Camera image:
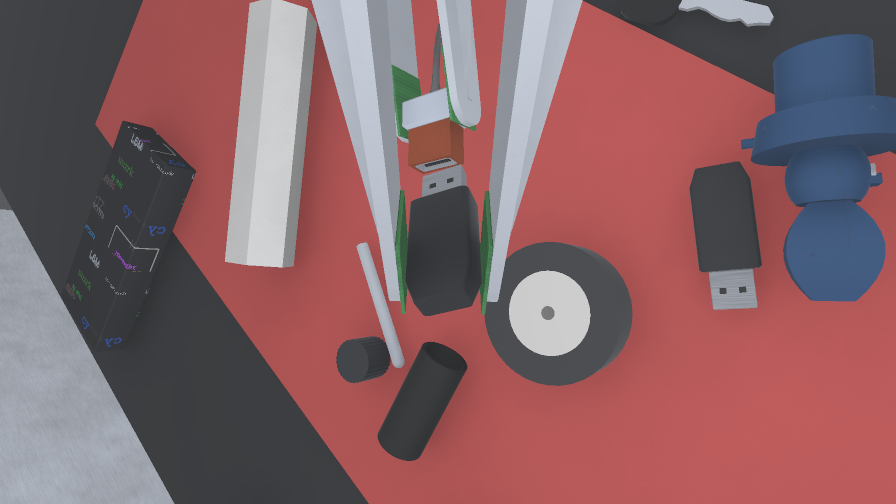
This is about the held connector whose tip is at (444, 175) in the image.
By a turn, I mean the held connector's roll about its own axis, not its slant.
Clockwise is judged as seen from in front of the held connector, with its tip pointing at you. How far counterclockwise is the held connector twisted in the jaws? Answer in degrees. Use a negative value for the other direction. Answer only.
-22.9
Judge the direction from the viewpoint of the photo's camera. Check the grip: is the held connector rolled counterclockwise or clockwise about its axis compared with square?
Counterclockwise
